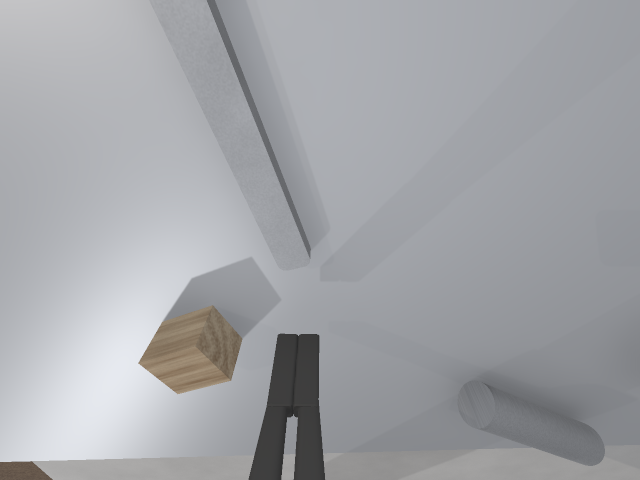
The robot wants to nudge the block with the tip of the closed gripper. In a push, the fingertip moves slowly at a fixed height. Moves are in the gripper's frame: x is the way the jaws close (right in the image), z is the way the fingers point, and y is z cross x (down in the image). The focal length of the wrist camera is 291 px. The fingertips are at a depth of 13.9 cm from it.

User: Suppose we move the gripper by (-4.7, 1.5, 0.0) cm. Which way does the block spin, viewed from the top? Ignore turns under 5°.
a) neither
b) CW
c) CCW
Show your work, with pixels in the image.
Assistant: The push goes from (298, 339) to (206, 358).
In the image, it goes mostly left.
The center of mass is at (195, 349). Projected to the push's height, it's at (190, 361).
The push's line passes through the center of mass.
Pushing left, through the center of mass, slides it with almost no turn.
Answer: a
